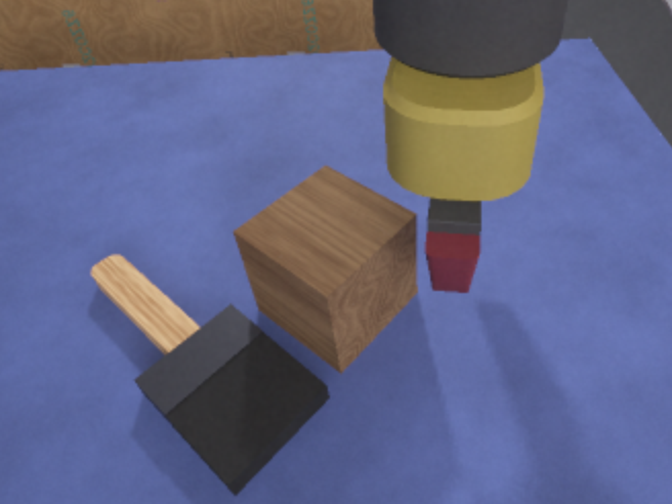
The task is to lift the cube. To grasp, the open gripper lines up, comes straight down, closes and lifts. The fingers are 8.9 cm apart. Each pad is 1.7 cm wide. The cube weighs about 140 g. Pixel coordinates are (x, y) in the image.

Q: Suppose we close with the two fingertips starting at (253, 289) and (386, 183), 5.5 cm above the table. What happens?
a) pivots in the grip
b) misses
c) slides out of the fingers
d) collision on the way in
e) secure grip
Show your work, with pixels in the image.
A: Way in: clear.
The fingers overlap it by 0.7 cm from their tips.
Width at the pads: 6.1 cm
Once gripped, the pads press on it head-on.
Weight: about 140 g
Center of mass: (333, 264), 0.1 cm horizontally from the middle of where it's gripped
The pads can hold that.
Answer: e
